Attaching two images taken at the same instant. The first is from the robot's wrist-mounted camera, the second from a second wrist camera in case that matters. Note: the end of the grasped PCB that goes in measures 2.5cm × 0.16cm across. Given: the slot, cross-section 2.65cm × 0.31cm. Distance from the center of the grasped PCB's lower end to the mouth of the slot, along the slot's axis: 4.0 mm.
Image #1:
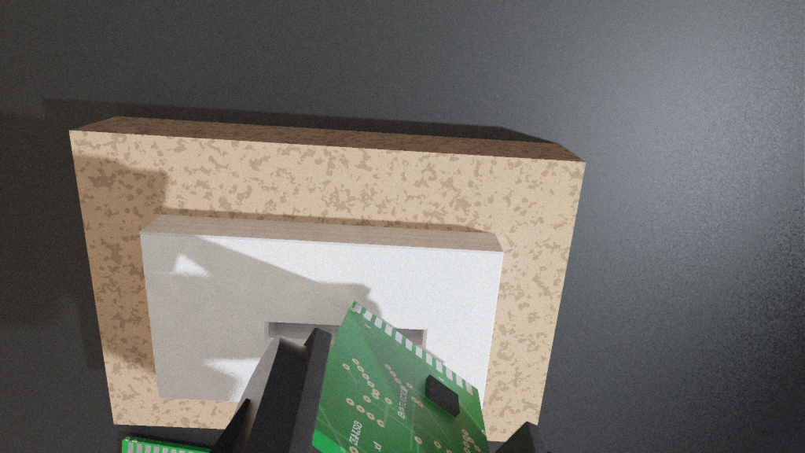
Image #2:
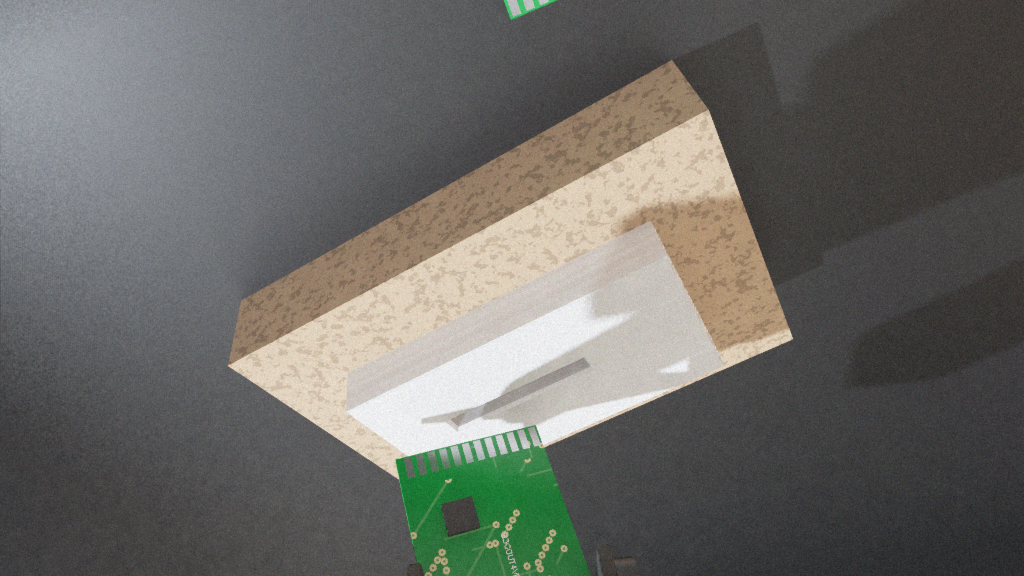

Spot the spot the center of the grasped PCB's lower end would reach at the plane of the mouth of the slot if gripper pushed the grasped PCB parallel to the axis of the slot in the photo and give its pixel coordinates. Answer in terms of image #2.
(464, 423)
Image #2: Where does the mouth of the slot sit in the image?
(519, 395)
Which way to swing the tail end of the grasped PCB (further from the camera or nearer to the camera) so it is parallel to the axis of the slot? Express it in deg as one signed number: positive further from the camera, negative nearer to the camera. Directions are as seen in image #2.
-8
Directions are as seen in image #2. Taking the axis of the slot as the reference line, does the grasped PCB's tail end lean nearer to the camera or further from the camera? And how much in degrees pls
8° further
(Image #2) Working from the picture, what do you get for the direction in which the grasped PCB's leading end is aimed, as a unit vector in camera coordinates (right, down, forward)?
[-0.30, -0.74, 0.60]
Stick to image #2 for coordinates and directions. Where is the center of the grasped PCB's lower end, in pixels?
(467, 442)
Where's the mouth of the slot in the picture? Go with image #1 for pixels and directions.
(345, 335)
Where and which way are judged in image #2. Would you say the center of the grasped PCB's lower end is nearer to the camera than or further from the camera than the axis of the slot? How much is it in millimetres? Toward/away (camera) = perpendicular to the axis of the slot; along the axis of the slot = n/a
5.4 mm further
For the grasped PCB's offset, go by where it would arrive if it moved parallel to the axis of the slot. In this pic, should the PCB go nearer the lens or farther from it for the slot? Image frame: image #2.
Nearer
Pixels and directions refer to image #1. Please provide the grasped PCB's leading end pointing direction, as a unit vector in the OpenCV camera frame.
[0.05, -0.15, 0.99]
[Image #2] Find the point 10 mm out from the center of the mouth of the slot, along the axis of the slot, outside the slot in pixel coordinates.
(529, 445)
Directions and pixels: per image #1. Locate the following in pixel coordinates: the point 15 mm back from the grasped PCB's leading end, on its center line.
(410, 392)
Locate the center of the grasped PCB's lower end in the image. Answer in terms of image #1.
(413, 348)
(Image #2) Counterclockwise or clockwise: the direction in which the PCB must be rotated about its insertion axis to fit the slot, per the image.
counterclockwise
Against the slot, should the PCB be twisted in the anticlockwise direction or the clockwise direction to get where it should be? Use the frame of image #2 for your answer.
anticlockwise
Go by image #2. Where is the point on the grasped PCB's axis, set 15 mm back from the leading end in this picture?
(491, 526)
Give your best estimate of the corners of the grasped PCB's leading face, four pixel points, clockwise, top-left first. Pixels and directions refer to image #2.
(395, 458), (535, 424), (534, 428), (395, 462)
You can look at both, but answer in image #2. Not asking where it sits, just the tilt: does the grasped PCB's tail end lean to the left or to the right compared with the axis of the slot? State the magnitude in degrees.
8° right
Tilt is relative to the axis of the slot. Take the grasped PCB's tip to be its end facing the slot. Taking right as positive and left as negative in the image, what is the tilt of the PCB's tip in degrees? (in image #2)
-8°
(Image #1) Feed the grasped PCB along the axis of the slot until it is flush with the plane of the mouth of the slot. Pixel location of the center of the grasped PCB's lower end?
(413, 335)
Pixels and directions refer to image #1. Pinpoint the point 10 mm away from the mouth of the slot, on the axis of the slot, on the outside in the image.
(339, 371)
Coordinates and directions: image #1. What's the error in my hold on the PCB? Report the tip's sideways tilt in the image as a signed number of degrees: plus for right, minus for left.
4°
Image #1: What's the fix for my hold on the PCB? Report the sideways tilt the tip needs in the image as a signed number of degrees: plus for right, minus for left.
-4°
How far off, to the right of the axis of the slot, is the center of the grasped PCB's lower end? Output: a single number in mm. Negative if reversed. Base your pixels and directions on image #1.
11.5
